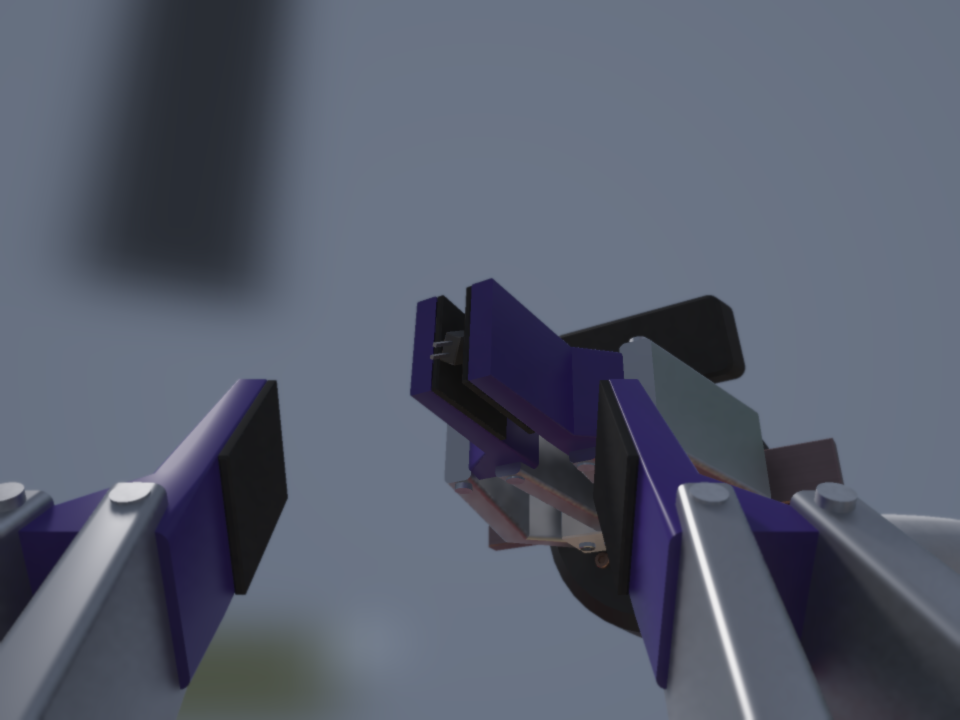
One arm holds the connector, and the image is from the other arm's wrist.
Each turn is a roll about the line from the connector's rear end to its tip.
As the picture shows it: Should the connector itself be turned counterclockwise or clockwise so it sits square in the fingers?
Counterclockwise
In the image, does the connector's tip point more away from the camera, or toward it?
Toward
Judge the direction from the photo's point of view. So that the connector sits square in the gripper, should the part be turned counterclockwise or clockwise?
Counterclockwise
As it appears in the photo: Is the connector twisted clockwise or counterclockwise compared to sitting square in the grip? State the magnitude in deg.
Clockwise, 31°
